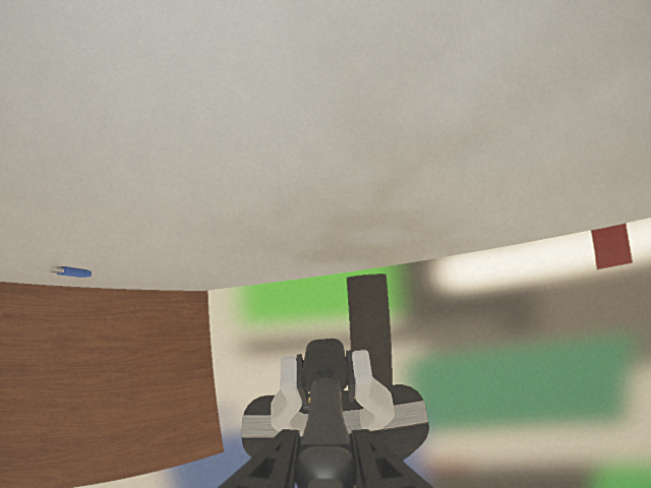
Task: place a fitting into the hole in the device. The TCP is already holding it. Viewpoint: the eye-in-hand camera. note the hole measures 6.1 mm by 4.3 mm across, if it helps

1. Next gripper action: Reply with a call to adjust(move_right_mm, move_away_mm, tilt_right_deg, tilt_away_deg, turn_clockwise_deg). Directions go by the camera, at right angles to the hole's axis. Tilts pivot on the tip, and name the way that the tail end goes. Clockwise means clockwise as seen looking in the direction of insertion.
adjust(0.0, 0.0, 0, 0, -5)
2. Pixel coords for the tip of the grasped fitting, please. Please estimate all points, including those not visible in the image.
(326,377)
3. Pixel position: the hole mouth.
(325,375)
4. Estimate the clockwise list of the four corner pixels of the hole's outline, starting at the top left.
(317,370), (333,369), (333,379), (318,380)
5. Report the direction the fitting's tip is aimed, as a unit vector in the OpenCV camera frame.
[0.00, 0.00, 1.00]
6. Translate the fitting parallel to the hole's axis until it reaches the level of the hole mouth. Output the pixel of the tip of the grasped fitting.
(326,375)
